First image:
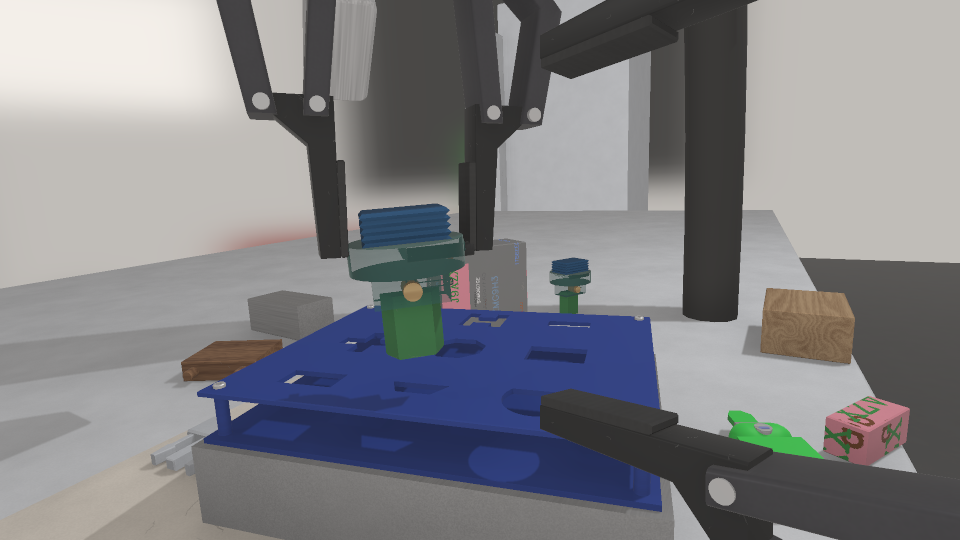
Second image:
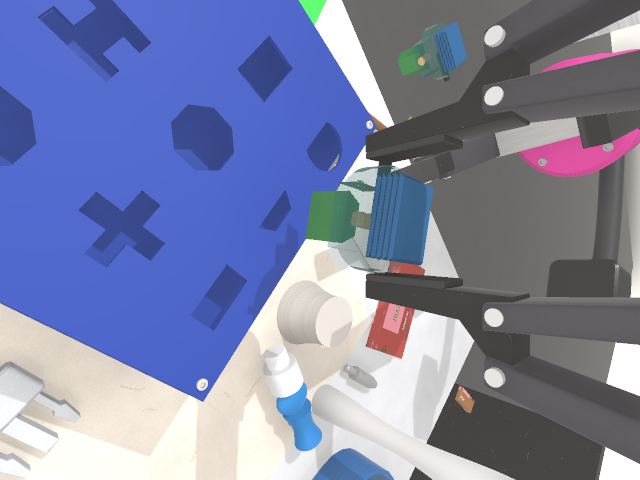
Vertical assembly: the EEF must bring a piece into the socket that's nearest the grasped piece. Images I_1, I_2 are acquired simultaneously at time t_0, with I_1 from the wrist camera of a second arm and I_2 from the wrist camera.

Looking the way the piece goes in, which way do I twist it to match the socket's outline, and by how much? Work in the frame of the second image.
Clockwise, 30°
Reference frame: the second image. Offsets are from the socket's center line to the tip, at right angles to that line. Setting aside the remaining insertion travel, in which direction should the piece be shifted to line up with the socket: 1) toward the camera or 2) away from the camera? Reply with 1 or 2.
1
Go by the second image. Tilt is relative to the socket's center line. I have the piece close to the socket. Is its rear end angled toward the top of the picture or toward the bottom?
Bottom
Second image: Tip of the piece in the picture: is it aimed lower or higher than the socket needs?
higher
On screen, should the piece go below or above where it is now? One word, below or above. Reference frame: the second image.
above
